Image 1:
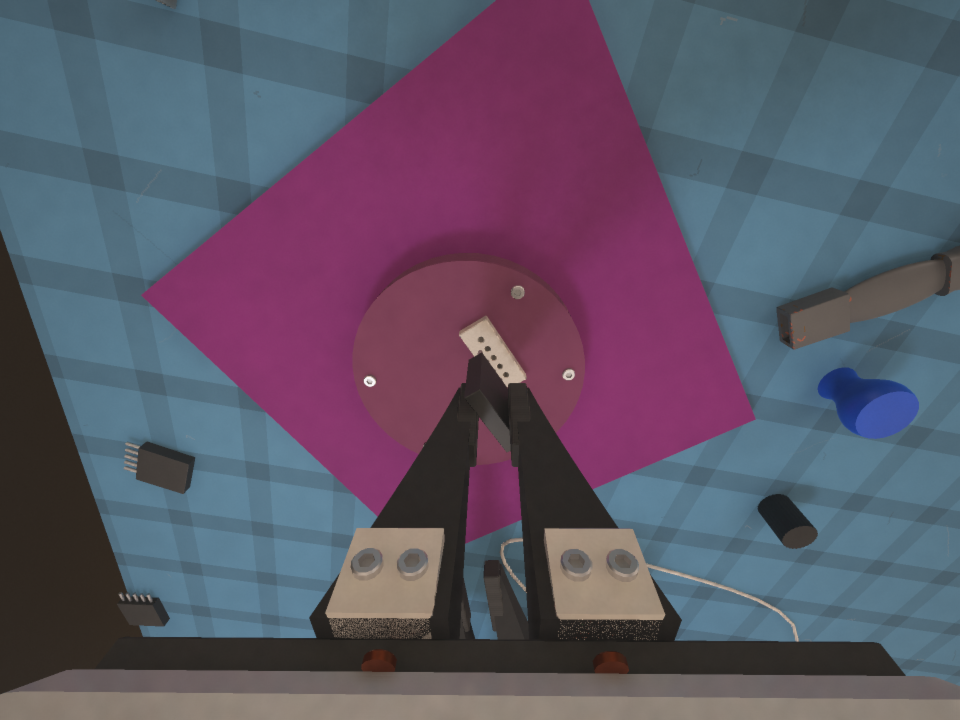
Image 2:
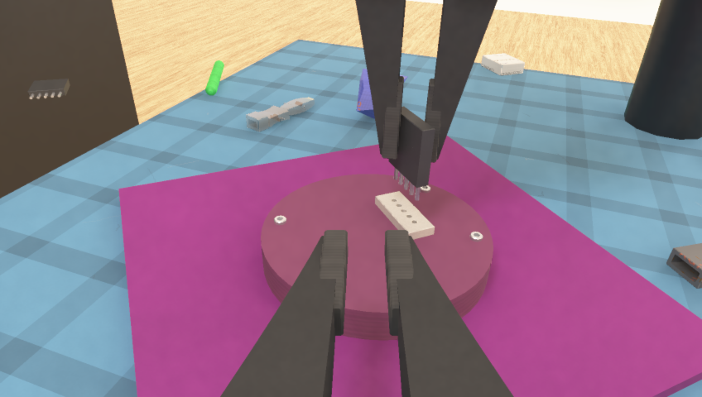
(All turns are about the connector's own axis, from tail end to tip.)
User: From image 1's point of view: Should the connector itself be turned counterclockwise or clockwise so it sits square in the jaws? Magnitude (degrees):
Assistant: Clockwise, 32 deg

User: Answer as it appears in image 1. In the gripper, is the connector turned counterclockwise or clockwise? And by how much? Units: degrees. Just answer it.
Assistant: Counterclockwise, 32 deg

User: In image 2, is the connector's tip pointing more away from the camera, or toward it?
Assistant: Away
